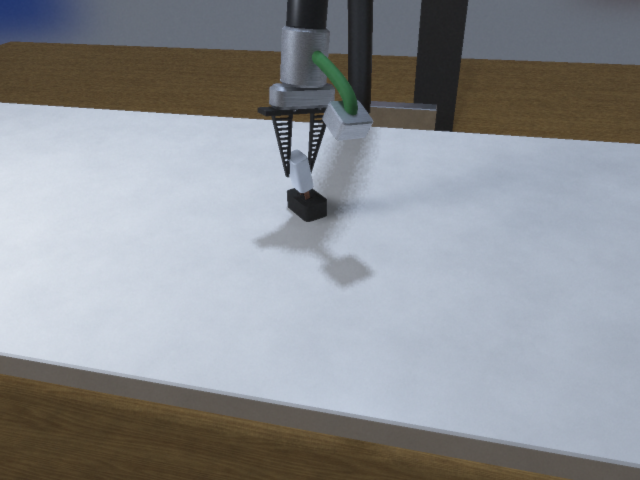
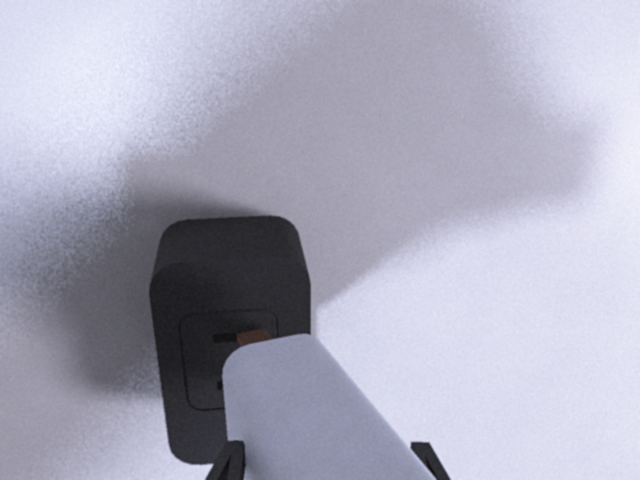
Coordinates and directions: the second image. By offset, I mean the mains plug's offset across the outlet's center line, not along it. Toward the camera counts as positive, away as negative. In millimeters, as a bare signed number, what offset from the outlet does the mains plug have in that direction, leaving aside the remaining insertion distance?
1.4

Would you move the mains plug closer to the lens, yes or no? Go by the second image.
No

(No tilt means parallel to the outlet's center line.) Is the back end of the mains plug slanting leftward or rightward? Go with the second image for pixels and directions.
It slants rightward.

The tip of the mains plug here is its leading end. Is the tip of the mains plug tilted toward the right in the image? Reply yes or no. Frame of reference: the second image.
no

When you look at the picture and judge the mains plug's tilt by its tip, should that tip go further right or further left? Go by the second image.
The tip should go further right.

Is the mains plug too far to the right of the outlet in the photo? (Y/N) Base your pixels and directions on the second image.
Y

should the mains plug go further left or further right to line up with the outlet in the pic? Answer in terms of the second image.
further left

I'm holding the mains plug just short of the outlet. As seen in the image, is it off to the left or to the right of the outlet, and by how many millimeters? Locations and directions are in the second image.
To the right, 4.7 mm

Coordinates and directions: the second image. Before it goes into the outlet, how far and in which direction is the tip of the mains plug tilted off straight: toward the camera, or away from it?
7° away from the camera
